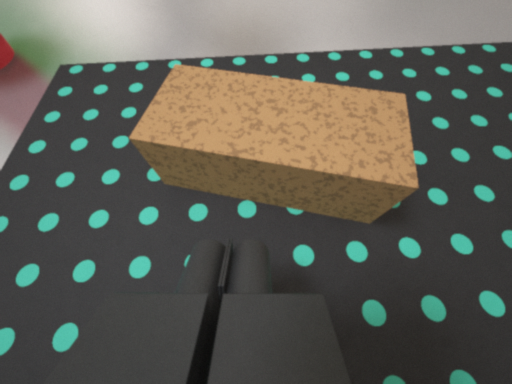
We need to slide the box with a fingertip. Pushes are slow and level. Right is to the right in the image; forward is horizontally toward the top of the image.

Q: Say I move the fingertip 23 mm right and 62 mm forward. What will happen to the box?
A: It slides, and turns counterclockwise by about 10° (seen from above).

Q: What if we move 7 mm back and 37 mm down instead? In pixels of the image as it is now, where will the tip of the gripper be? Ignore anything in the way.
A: [239, 288]

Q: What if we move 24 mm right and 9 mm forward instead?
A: [294, 237]

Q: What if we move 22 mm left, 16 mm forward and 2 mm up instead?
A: [178, 220]

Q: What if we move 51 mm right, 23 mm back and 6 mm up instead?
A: [396, 338]

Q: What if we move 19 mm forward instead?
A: [234, 213]

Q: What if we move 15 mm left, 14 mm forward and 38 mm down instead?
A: [214, 247]

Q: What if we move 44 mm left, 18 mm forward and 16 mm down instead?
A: [145, 229]
